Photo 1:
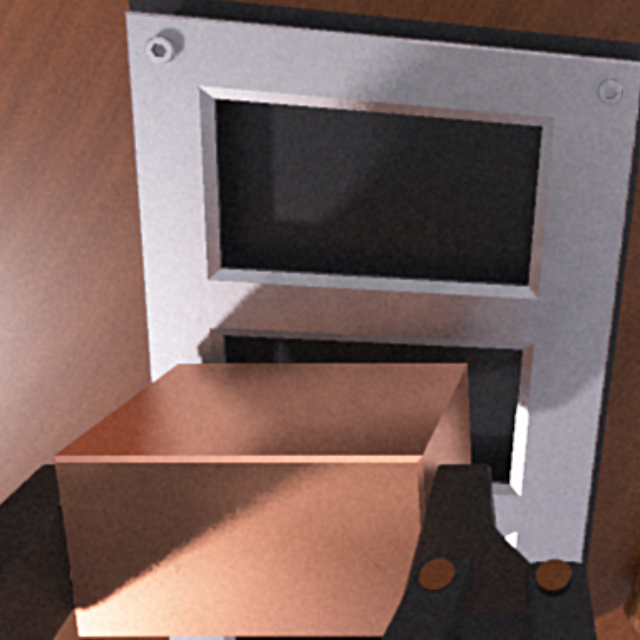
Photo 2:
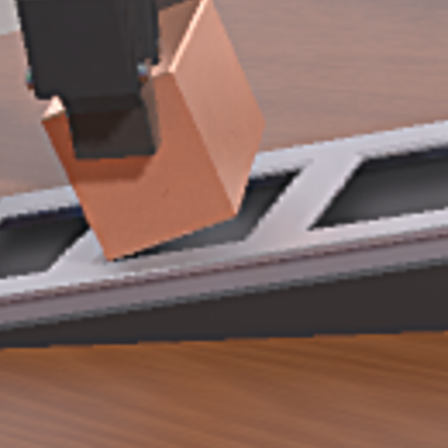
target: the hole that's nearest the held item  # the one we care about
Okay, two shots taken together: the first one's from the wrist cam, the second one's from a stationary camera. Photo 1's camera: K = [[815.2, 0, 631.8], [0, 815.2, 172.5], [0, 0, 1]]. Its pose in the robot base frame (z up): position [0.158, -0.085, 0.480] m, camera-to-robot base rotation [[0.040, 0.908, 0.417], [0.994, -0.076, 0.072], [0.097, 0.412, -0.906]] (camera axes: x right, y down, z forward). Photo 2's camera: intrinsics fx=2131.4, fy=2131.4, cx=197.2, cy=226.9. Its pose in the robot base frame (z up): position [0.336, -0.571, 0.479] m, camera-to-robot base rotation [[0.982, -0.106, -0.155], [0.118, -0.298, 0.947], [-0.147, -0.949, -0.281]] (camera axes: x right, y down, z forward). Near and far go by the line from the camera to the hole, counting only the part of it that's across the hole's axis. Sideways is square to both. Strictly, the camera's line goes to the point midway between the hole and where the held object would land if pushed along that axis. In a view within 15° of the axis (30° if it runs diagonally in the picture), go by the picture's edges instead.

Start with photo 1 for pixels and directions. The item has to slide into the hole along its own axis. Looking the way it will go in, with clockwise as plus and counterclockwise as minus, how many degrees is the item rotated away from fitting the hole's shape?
-6.4°

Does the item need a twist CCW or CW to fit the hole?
It needs a 6.4° twist CW.

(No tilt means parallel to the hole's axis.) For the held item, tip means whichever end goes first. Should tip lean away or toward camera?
toward

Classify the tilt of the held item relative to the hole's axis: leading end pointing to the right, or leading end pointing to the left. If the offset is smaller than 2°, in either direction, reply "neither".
right

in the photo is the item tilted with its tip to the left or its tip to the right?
right
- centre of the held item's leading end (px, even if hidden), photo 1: [329, 436]
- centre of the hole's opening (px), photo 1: [374, 416]
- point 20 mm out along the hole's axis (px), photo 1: [352, 486]
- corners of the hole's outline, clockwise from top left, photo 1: [221, 337], [522, 351], [510, 486], [227, 480]
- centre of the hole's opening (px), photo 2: [206, 209]
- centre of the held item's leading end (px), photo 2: [191, 191]
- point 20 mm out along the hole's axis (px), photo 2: [184, 123]
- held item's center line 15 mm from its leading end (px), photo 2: [163, 130]
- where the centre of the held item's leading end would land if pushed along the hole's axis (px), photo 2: [198, 219]
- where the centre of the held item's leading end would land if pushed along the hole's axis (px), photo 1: [337, 415]

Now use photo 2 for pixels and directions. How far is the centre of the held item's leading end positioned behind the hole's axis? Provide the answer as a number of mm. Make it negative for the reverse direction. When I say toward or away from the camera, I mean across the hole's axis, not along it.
-7
